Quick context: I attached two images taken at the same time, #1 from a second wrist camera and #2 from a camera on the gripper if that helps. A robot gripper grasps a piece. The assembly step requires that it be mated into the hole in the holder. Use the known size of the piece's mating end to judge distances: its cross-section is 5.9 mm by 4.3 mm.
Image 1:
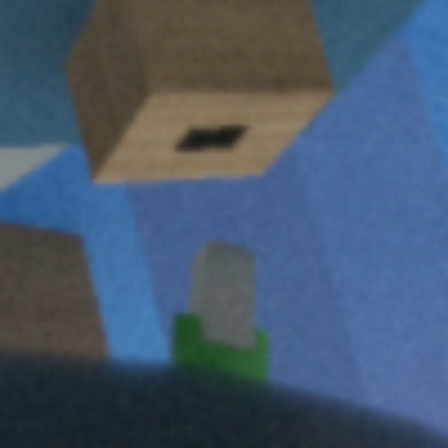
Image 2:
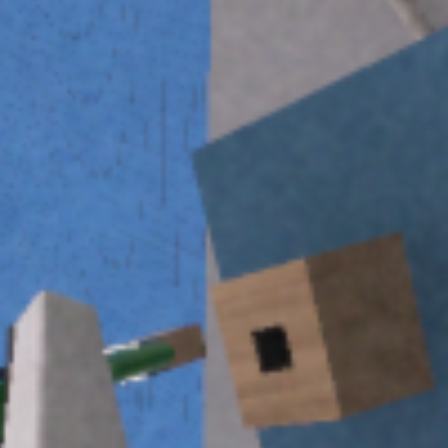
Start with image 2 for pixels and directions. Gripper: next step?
Swing the piece's rear end 17° to the far side, pivoting on its leading end. Roll it 3° counterclockwise, as seen from its rear end. Move the piece 3.8 mm toward the bottom of the picture. Then push it straight in.
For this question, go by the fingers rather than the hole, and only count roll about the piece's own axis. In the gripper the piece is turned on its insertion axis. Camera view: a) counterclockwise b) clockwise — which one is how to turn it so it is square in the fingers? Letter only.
a
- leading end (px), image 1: x=223, y=249
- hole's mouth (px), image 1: x=211, y=139
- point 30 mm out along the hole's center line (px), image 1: x=281, y=401
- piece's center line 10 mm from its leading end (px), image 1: x=221, y=333
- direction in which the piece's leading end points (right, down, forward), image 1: [0.00, -0.95, 0.32]
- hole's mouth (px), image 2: x=272, y=349
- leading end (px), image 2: x=190, y=341
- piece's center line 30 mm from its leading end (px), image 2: x=13, y=401
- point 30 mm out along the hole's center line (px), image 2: x=65, y=412
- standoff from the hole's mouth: 11.2 mm
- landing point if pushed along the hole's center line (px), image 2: x=265, y=319
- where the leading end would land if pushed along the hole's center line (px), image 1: x=198, y=155
